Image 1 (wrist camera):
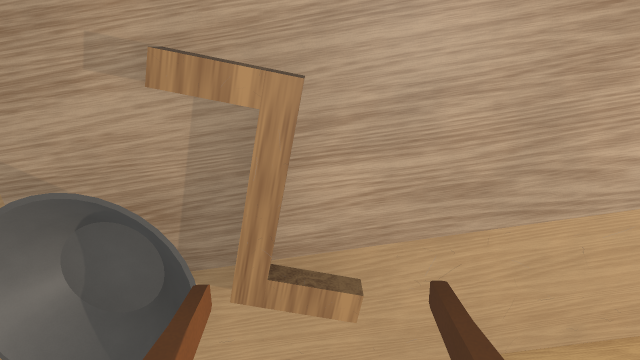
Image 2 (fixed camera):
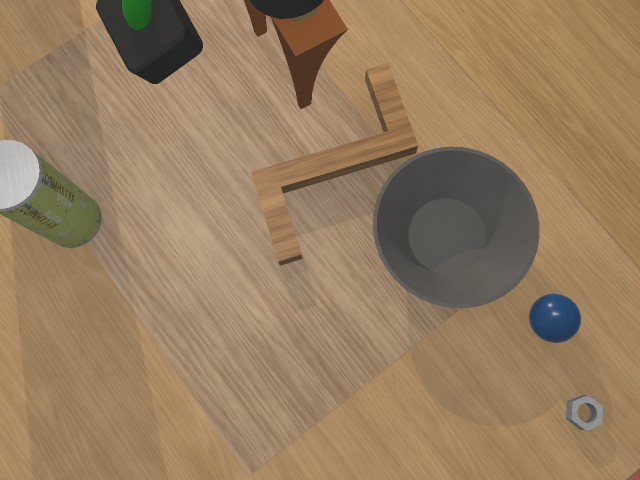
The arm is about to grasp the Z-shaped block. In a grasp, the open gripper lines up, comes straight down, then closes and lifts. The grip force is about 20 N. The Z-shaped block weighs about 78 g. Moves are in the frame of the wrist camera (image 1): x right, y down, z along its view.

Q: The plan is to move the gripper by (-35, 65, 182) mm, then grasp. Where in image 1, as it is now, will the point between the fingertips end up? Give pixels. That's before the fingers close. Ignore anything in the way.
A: (271, 314)

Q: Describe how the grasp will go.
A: The fingers miss it, and close on air.

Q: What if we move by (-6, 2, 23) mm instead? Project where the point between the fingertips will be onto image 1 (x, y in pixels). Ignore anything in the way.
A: (302, 281)

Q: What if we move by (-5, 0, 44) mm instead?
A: (307, 262)

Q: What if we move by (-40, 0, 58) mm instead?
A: (223, 255)

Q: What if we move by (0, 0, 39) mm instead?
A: (320, 264)
